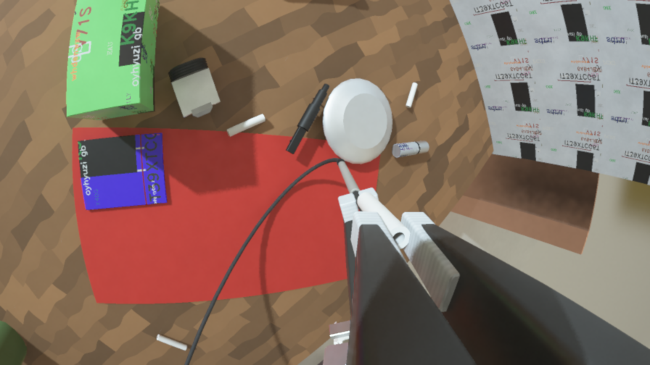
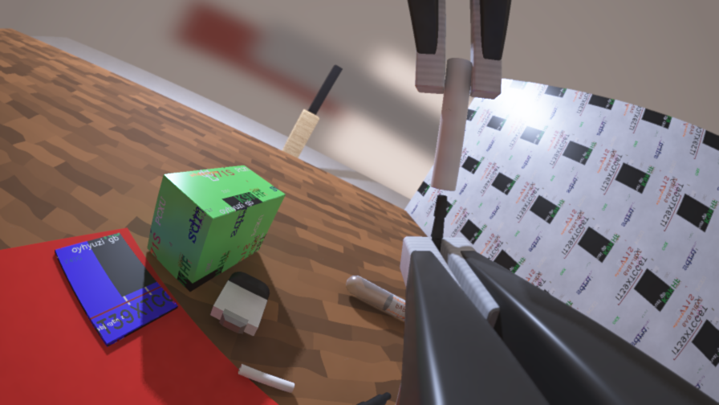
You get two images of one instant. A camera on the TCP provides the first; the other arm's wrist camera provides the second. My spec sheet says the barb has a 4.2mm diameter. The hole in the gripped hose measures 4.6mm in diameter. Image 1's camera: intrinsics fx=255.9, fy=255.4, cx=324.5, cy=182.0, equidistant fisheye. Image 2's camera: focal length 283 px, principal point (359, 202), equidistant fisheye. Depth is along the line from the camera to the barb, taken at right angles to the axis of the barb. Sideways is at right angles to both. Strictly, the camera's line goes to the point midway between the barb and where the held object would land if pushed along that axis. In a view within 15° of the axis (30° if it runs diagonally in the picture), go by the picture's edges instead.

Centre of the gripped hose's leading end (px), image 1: (365, 200)
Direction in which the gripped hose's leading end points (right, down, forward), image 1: [-0.11, -0.23, 0.97]
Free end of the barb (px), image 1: (364, 211)

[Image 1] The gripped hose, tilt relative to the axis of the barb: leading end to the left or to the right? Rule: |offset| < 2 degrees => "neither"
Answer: Left

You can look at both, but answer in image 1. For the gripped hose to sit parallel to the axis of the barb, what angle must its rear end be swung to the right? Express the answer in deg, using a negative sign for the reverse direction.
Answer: -5
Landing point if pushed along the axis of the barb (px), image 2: (442, 192)
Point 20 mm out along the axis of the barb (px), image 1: (372, 229)
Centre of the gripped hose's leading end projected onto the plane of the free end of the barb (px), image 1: (365, 199)

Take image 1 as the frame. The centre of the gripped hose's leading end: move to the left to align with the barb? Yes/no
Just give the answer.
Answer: Yes
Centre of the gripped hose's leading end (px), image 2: (442, 188)
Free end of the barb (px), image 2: (442, 195)
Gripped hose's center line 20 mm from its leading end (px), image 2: (452, 130)

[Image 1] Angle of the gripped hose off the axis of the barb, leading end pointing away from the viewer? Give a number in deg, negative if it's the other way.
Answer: 1

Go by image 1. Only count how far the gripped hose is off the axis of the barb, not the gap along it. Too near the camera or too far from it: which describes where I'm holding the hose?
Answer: Too near the camera.

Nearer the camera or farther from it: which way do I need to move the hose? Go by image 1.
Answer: Farther from it.
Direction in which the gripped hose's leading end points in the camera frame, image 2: [-0.13, 0.97, 0.20]
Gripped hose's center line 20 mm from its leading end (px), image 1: (377, 214)
